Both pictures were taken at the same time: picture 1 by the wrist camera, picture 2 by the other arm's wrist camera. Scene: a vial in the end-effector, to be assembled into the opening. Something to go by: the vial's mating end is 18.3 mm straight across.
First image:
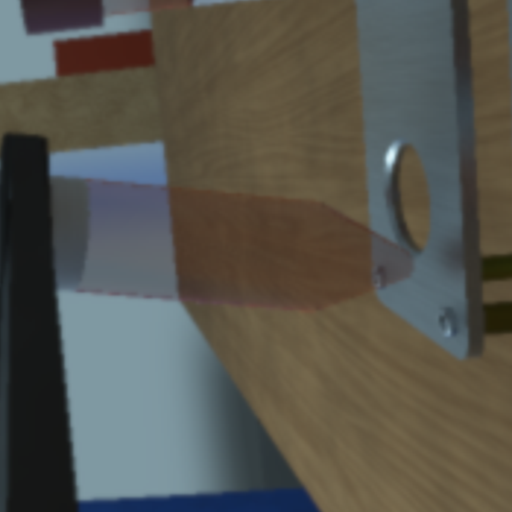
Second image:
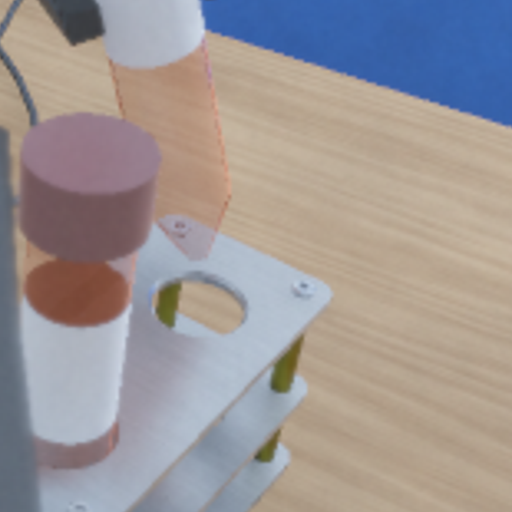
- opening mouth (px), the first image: (406, 197)
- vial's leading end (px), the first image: (406, 264)
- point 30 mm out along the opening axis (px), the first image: (231, 214)
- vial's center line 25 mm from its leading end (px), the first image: (263, 251)
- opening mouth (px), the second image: (198, 303)
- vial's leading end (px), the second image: (197, 254)
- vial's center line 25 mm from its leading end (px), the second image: (179, 164)
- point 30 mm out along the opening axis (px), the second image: (218, 186)
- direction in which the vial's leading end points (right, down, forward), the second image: [0.27, 0.72, 0.64]
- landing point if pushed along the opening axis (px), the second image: (196, 265)
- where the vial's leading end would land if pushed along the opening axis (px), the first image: (425, 263)

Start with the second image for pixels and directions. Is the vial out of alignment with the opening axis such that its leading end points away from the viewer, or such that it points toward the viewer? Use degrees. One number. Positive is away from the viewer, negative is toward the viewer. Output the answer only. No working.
6.6

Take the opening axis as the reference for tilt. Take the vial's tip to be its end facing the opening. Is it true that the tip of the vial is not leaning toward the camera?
Yes

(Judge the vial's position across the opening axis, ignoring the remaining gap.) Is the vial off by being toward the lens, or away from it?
Away from the lens, 12.2 mm.

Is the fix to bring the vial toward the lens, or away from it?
Toward the lens, 12.2 mm.

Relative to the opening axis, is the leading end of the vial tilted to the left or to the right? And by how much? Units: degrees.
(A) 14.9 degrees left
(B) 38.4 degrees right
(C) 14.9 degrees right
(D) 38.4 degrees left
C

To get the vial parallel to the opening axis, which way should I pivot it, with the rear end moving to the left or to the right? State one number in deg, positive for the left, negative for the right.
-14.9

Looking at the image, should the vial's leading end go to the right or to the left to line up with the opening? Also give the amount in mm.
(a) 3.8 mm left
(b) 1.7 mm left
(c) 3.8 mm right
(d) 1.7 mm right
d

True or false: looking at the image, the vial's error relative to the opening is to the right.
False

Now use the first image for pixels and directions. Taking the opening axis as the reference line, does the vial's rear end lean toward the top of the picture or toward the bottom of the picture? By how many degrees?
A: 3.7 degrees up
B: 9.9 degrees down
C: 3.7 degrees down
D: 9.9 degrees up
D

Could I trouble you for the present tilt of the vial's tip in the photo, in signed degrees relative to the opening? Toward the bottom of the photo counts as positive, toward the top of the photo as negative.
+9.9°
